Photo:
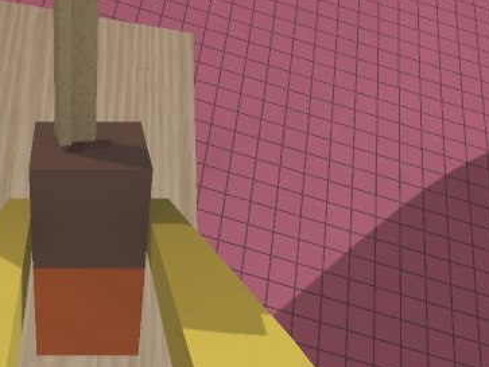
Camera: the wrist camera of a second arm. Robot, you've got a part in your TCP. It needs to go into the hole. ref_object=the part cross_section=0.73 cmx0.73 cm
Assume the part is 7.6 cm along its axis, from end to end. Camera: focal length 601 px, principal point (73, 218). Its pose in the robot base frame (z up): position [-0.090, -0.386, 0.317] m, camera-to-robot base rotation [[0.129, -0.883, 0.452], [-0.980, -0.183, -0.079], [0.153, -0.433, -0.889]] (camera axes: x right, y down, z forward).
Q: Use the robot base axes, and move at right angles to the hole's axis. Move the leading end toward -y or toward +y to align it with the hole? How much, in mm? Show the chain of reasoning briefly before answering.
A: Move to the right ≈ 2.6 mm, along [0.11, -0.98, 0.16]
Move further from the camera ≈ -0.3 mm, along [0.85, 0.01, -0.53]
y: 2.6 × -0.98 + -0.3 × 0.01 = -2.6 mm
Answer: 2.6 mm -y
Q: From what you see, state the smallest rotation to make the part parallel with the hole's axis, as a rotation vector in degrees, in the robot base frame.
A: [1, -6, 1]
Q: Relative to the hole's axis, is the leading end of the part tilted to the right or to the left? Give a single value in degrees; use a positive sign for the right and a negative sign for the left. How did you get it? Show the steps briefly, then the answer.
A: Leading end at (75, 141)
20 mm back along its center line: (76, 34)
If it were straight, that would be at (76, 37)
The difference has a component of 0.1 px to the left
At about 5.63 px/mm, that's 0.1 / 5.63 = 0.0 mm
Its tail end leans asin(0.0 / 20) = 0° that way
Answer: 0
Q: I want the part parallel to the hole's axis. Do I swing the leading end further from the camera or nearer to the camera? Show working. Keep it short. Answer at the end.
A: If it were straight, the part would be seen about 66° from end-on
It's seen about 72° from end-on
Its tail end leans 72 - 66 = 6° further from the camera, so its leading end points nearer to the camera
Answer: Further
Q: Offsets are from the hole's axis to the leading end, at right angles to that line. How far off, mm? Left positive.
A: 2.6 mm
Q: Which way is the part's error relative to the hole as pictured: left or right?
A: Left
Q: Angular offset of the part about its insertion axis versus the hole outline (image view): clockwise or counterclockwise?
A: counterclockwise
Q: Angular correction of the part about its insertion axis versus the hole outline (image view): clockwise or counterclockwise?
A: clockwise
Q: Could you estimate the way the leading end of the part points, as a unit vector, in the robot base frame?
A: [-0.60, -0.20, -0.78]
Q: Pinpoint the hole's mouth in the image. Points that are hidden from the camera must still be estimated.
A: (89, 143)
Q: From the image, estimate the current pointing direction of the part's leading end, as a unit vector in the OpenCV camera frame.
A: [0.00, 0.90, 0.44]
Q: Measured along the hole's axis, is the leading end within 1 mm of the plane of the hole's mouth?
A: Yes
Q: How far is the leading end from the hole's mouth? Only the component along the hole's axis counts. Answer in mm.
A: 0.4 mm
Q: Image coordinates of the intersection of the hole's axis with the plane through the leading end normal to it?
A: (89, 141)
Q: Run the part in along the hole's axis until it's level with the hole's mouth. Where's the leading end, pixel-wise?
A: (75, 142)
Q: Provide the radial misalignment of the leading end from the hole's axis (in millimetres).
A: 2.6
